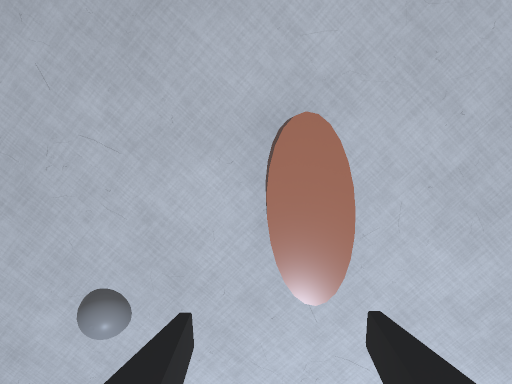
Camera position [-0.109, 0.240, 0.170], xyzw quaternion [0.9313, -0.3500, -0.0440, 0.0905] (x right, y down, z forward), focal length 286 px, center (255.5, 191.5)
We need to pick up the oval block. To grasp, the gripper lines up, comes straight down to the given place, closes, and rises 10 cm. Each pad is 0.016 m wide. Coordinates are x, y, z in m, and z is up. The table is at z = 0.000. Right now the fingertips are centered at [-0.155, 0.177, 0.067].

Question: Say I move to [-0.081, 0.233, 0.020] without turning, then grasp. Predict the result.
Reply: A finger catches its edge, and pushes it aside.

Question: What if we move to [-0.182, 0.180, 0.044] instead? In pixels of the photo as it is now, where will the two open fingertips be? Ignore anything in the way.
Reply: [161, 324] and [302, 323]

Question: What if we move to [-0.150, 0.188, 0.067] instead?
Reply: [184, 305] and [361, 303]

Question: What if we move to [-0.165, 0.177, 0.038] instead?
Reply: [192, 302] and [329, 300]
